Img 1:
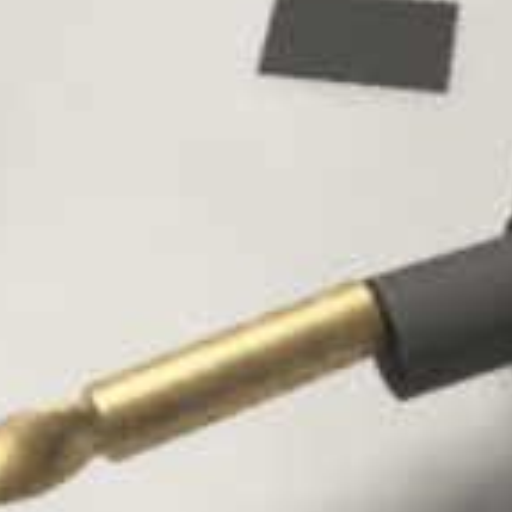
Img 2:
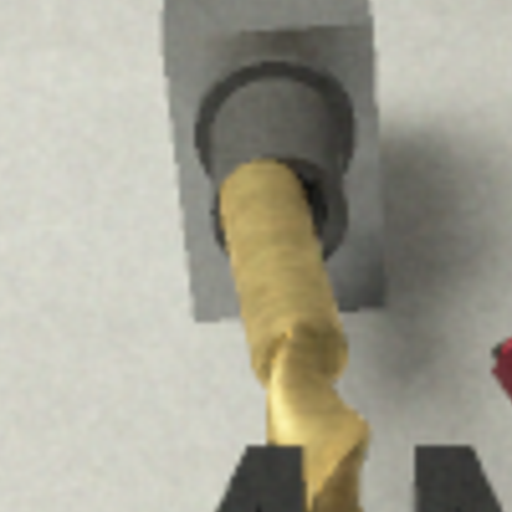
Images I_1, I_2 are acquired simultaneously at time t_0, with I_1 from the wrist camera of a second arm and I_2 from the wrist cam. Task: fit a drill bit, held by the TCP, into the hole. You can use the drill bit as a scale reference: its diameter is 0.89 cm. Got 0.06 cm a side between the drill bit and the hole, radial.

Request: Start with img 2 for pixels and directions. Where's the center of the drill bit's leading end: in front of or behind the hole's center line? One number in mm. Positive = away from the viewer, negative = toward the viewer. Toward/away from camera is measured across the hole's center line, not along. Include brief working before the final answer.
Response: Img 2: leading end at (260, 195), hole at (279, 217)
Img 1: leading end at (373, 313), hole at (383, 340)
Let g be the gap along the axis, d the offset away from img 2's camera, and s the offset to the right in img 2
s ≈ -1.9 mm
In img 2 it looks -2.4 mm out along the axis: 0.47 g + 0.88 d + 0.01 s = -2.4
In img 1 it looks 0.1 mm out along the axis: 0.97 g + 0.22 d - 0.13 s = 0.1
Solving: g = 0.5 mm, d = -3.0 mm
So: -3.0
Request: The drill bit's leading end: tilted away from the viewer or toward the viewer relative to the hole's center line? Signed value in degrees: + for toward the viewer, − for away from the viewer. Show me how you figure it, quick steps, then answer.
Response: Leading end at (260, 195)
50 mm back along its center line: (327, 469)
If it were straight, that would be at (270, 477)
The difference has a component of 3.0 px toward the viewer
At about 9.89 px/mm, that's 3.0 / 9.89 = 0.3 mm
Its rear end leans asin(0.3 / 50) = 0° that way
So: 0
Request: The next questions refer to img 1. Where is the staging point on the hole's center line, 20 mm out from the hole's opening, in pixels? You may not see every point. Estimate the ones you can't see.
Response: (214, 395)
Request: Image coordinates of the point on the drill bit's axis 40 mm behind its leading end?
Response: (32, 453)
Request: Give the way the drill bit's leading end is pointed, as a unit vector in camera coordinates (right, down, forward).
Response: [0.89, -0.37, 0.28]
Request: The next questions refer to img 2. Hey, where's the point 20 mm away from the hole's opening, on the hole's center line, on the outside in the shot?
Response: (285, 315)
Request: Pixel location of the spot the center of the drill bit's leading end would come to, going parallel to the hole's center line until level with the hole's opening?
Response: (260, 193)
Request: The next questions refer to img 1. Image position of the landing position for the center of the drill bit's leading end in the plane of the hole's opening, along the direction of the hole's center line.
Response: (377, 312)
